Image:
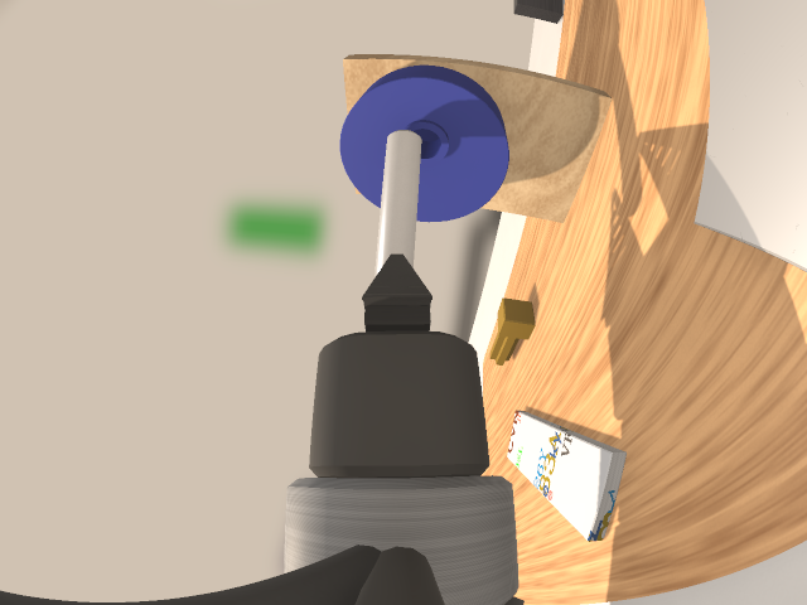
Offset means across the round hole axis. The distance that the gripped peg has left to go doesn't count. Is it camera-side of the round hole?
Yes.
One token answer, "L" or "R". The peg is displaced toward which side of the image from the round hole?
L
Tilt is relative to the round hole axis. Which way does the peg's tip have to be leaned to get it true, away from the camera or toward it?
Away
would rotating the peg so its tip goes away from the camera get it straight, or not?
yes
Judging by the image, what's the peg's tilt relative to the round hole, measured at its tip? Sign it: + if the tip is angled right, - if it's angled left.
-12°
